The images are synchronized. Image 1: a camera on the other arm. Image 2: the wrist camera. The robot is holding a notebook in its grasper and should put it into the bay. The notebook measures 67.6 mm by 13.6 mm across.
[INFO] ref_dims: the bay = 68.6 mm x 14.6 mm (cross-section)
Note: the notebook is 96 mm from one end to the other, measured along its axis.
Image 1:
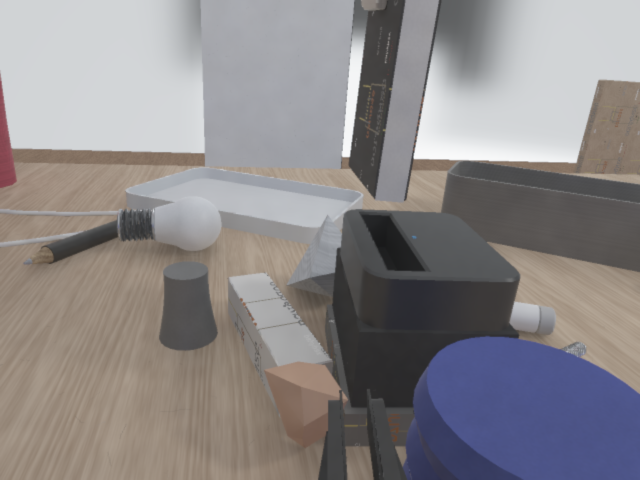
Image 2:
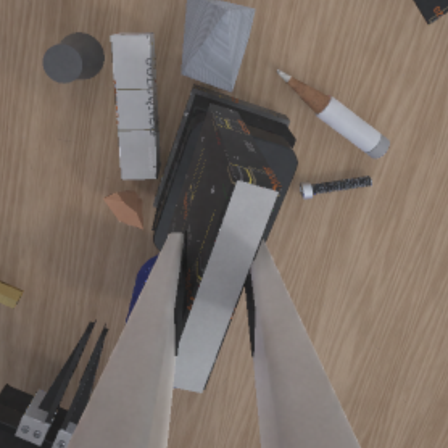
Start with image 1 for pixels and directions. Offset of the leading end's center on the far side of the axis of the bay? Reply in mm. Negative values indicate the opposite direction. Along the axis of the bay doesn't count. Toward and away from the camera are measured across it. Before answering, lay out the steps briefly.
Image 1: leading end at [372, 182], bay at [389, 236]
Image 2: leading end at [201, 171], bay at [199, 195]
Let g be the gap along the axis, d the offset away from image 1's camera, and s the offset to the right in image 1
s ≈ -10.2 mm
In image 1 it looks 24.1 mm out along the axis: 0.94 g + 0.34 d + 0.01 s = 24.1
In image 2 it looks -11.4 mm out along the axis: 0.41 g - 0.78 d + 0.47 s = -11.4
Solving: g = 19.1 mm, d = 18.5 mm
Final answer: 18.5
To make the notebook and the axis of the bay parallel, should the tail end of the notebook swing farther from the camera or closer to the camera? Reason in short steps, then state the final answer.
If it were straight, the notebook would be seen about 76° from end-on
It's seen about 79° from end-on
Its tail end leans 79 - 76 = 3° farther from the camera, so its leading end points closer to the camera
Final answer: closer
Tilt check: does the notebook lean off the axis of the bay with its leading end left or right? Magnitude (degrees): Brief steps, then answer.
Leading end at [372, 182]
50 mm back along its center line: [389, 69]
If it were straight, that would be at [385, 68]
The difference has a component of 4.6 px right
At about 2.34 px/mm, that's 4.6 / 2.34 = 2.0 mm
Its tail end leans asin(2.0 / 50) = 2° that way, so its leading end points left
Final answer: 2 degrees left
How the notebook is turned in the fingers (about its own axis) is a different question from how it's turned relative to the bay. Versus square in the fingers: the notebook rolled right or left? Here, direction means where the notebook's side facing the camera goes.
left
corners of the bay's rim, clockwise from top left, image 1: [361, 212], [389, 213], [427, 270], [389, 269]
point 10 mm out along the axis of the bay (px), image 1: [391, 215]
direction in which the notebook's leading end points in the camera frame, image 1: [-0.11, 0.94, 0.33]
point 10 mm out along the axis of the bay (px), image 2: [199, 203]
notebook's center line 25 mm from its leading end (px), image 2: [204, 191]
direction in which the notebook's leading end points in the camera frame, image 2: [-0.08, -0.24, 0.97]
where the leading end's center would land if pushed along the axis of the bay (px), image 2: [201, 158]
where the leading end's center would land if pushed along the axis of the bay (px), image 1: [368, 221]
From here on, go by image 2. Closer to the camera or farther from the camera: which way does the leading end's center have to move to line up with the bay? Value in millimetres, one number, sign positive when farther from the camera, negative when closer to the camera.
21.1
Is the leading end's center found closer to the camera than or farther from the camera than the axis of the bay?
closer
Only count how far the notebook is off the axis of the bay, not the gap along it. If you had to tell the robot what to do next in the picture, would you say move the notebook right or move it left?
I'd say move it left.
